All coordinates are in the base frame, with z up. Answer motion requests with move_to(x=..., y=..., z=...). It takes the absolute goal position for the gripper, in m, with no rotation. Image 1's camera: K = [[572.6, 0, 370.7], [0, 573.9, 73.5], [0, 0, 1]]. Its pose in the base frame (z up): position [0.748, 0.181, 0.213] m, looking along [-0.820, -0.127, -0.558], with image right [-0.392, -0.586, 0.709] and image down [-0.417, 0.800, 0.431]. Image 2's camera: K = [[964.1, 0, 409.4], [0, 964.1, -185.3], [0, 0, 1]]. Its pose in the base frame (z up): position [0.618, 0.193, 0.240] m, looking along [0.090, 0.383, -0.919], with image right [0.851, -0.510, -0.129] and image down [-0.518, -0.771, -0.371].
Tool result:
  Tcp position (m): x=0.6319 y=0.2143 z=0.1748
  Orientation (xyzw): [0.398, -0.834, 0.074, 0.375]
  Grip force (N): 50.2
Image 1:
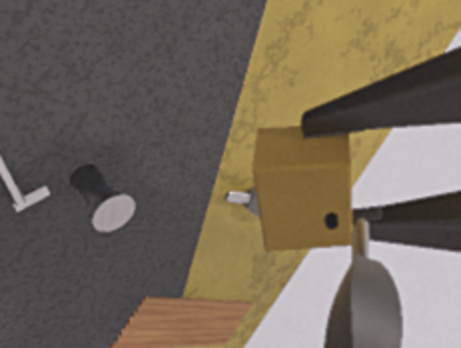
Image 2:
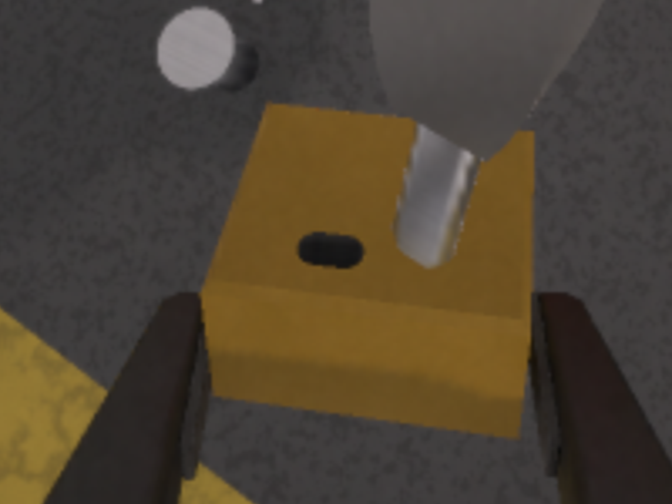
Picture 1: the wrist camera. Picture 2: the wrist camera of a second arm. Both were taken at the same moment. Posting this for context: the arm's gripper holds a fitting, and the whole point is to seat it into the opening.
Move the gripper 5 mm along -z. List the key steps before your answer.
Now at x=0.6319 y=0.2143 z=0.1748
Move by x=0.0000 y=0.0000 z=-0.0050
x: 0.6319 + 0.0000 = 0.6319
y: 0.2143 + 0.0000 = 0.2143
z: 0.1748 - 0.0050 = 0.1698
=> move_to(x=0.6319, y=0.2143, z=0.1698)

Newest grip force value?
50.2 N

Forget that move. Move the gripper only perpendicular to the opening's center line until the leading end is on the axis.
move_to(x=0.6271, y=0.2253, z=0.1704)
